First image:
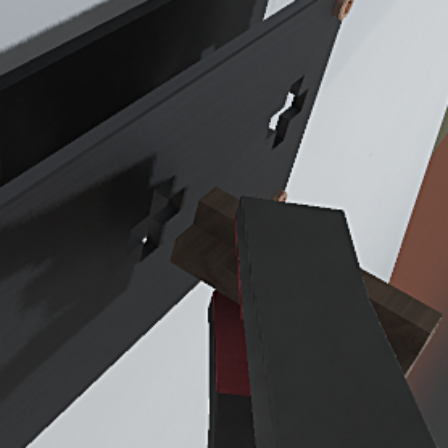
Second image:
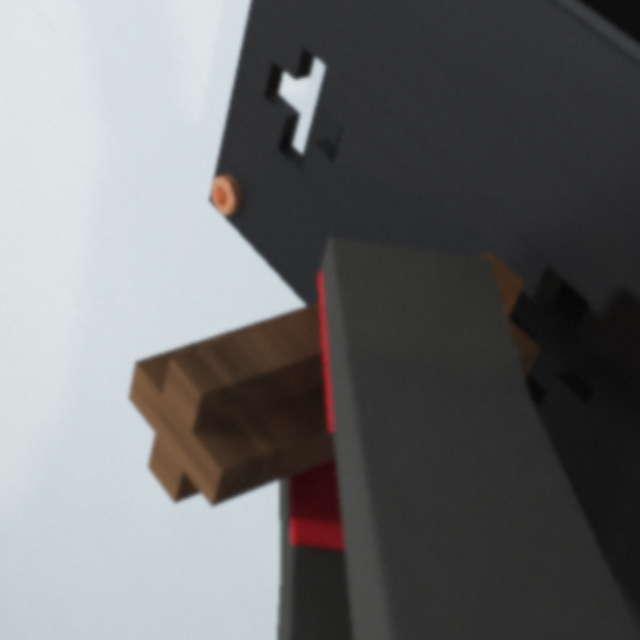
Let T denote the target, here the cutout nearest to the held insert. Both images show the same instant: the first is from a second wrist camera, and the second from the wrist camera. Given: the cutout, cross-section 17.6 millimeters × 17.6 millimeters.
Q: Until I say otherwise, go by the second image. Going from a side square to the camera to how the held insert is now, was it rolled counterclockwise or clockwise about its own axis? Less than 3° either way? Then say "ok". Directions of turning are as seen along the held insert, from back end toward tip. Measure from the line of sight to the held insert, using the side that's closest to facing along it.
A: Counterclockwise
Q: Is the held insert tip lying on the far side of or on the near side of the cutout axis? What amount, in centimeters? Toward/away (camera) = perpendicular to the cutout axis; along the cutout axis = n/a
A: 0.2 cm to the far side
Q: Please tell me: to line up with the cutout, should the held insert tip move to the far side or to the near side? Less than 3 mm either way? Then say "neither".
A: neither
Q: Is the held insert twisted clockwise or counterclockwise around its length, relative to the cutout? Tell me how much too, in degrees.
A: 0°
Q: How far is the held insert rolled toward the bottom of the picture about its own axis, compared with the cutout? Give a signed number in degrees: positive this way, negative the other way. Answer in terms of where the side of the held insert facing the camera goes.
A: 0
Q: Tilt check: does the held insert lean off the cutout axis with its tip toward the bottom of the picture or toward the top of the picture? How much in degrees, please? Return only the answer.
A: 0°
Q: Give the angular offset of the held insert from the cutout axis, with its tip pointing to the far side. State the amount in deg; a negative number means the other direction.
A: 0
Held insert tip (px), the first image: (198, 228)
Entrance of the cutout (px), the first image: (156, 220)
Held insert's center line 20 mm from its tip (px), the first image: (289, 282)
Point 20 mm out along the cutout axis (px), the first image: (247, 273)
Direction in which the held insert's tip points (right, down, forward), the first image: [-0.80, -0.50, 0.33]
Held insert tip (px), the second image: (484, 320)
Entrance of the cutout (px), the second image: (546, 340)
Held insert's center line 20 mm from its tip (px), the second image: (358, 366)
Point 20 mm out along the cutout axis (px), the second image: (424, 387)
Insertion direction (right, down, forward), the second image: [0.83, -0.27, 0.48]
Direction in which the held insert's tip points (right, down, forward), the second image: [0.83, -0.27, 0.49]
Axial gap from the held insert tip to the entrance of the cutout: 0.6 cm
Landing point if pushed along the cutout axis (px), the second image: (521, 307)
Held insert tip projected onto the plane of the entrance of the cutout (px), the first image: (170, 212)
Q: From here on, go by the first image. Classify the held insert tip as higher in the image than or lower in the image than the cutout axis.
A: Higher
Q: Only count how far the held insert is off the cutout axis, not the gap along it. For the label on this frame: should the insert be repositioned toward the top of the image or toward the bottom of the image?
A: Bottom
